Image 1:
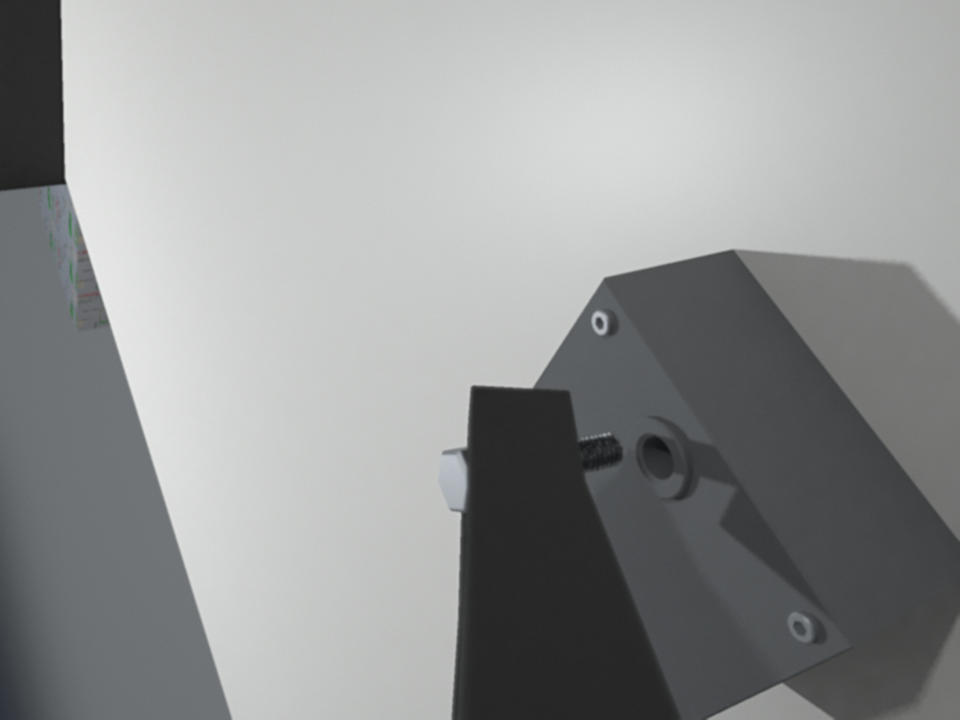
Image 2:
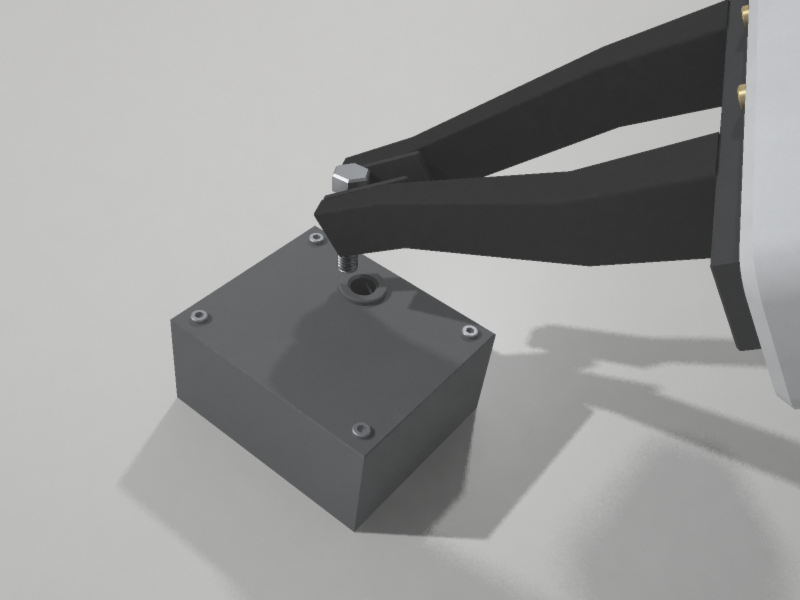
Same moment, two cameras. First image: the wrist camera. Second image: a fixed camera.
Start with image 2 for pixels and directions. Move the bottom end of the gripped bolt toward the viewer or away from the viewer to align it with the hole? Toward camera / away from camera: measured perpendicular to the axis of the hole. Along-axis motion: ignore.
Toward
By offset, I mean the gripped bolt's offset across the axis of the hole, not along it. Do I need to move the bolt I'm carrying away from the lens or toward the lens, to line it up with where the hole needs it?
I need to move it toward the lens.
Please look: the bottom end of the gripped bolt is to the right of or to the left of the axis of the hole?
Left
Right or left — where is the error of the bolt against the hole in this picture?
Left
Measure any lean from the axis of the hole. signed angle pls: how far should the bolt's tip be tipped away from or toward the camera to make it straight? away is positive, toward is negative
+6°
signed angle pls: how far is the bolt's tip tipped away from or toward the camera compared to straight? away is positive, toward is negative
-6°
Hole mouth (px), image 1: (654, 459)
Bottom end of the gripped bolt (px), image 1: (613, 449)
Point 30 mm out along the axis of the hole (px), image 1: (507, 514)
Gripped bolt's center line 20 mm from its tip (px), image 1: (513, 469)
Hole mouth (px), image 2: (363, 284)
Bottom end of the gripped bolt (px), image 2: (347, 267)
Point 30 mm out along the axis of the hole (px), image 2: (372, 201)
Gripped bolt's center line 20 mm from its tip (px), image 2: (350, 207)
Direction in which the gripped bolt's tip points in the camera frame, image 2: [-0.07, 0.80, 0.60]
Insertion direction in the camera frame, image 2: [-0.11, 0.73, 0.68]
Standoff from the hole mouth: 4.8 mm
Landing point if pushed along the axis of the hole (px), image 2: (346, 280)
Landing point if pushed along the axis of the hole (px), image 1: (634, 442)
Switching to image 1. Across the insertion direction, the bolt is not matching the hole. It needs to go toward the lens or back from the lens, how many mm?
Toward the lens, 3.4 mm.
